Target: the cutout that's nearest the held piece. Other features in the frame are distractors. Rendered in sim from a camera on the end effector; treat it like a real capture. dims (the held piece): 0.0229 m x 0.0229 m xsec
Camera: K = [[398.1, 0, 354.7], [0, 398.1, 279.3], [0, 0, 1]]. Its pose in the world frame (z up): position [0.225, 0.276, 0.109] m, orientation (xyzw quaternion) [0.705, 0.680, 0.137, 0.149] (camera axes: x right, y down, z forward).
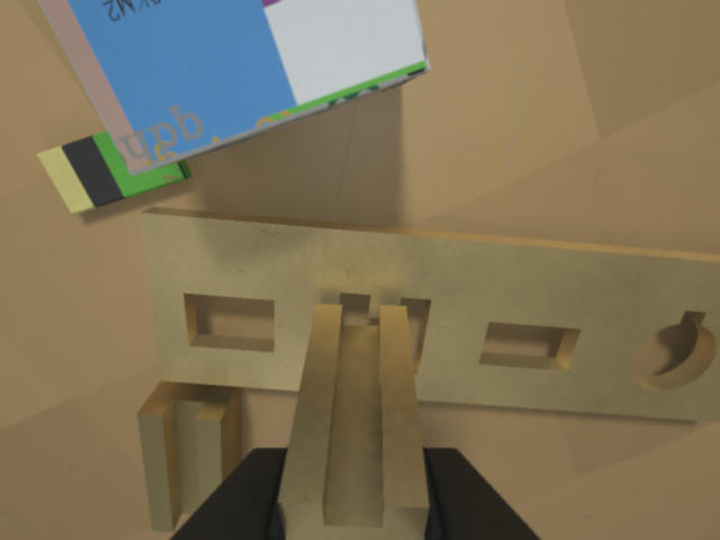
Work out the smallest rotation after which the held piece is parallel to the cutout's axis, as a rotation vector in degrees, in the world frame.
[-2, -11, 0]
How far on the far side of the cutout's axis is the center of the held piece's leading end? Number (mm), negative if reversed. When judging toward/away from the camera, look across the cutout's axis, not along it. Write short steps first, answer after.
Leading end at [360, 338], cutout at [380, 335]
Gap along the axis ≈ 2.6 mm
Pushed straight in, it lands at [360, 333]
Its miss has a component of 2.8 px to the near side
Scale that way ≈ 3.14 px/mm
Offset = 2.8 / 3.14 = 0.9 mm
So: -0.9
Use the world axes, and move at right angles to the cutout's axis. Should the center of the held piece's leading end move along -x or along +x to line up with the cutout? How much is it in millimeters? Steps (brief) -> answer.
Move right ≈ 5.5 mm, along [-0.02, 1.00, 0.00]
Move to the far side ≈ 0.9 mm, along [1.00, 0.02, 0.00]
x: 5.5 × -0.02 + 0.9 × 1.0 = 0.8 mm
So: +x, 0.8 mm
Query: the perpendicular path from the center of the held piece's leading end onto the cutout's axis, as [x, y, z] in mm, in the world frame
[0.8, 5.6, 0.0]
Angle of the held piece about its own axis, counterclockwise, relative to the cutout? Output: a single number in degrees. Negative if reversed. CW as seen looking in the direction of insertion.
5
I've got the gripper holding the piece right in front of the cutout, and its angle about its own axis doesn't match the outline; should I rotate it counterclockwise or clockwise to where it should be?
Rotate it 5° clockwise.
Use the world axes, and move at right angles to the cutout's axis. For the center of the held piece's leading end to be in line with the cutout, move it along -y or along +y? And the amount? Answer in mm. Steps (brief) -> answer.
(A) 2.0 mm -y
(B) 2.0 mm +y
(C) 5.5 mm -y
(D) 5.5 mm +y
Move right ≈ 5.5 mm, along [-0.02, 1.00, 0.00]
Move to the far side ≈ 0.9 mm, along [1.00, 0.02, 0.00]
y: 5.5 × 1.0 + 0.9 × 0.02 = 5.5 mm
So: D
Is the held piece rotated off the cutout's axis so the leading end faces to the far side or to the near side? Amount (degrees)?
near side, 11°
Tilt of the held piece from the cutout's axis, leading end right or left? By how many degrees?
right, 2°
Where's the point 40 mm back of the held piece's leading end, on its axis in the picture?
[355, 486]
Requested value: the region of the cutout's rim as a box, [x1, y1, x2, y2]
[334, 293, 430, 374]
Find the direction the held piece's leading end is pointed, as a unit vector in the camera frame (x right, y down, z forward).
[0.04, -0.56, 0.83]
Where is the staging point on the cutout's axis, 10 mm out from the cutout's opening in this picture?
[383, 356]
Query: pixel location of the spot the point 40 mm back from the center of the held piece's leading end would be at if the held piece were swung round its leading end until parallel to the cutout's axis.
[361, 459]
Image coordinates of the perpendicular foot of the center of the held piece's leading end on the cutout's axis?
[381, 340]
